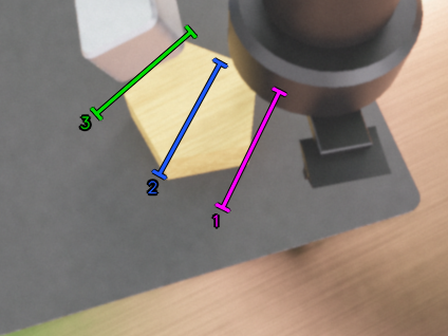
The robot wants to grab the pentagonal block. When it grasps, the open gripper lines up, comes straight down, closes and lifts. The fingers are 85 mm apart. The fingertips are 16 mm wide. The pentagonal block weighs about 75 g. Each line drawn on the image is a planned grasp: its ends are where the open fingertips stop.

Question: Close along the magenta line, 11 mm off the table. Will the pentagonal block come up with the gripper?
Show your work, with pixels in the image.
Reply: Open fingertips: (222, 207) and (279, 91)
Way in: clear.
The fingers overlap it by 18 mm from their tips.
They meet a corner or a slope.
That's too steep for friction to hold.
Answer: No.
